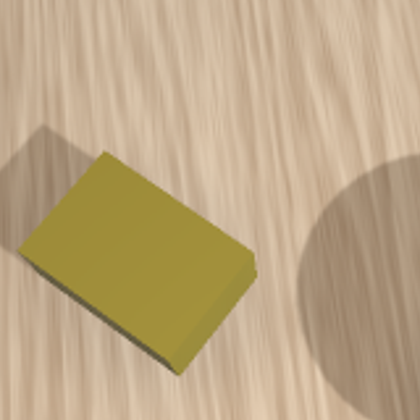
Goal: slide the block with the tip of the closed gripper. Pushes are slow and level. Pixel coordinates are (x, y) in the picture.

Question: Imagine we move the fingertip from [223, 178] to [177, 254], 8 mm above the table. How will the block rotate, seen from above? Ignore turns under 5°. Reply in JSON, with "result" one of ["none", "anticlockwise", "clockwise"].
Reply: {"result": "clockwise"}
